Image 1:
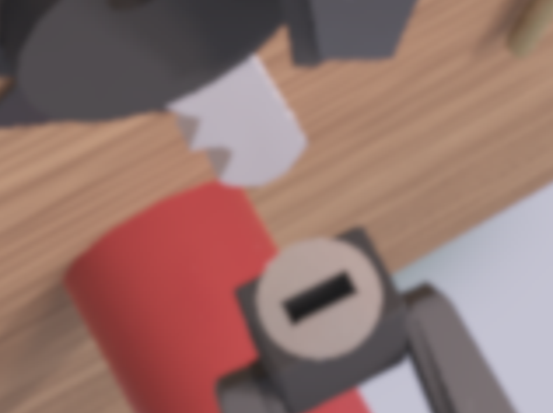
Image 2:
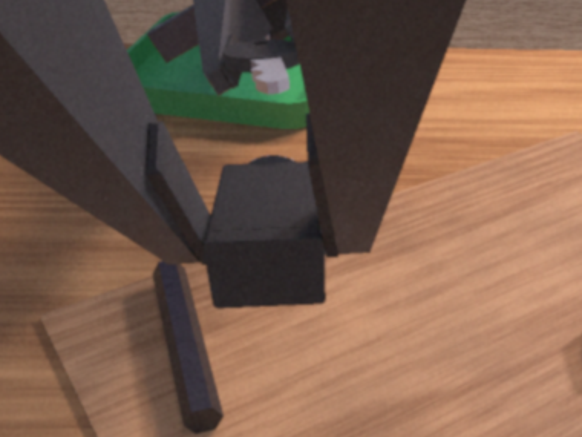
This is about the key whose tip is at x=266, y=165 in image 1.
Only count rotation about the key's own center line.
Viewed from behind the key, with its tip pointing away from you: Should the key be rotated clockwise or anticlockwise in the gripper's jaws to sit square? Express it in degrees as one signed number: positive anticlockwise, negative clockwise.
-26
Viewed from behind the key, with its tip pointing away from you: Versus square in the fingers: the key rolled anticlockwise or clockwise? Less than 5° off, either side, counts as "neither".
Anticlockwise
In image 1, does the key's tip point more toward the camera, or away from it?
Away
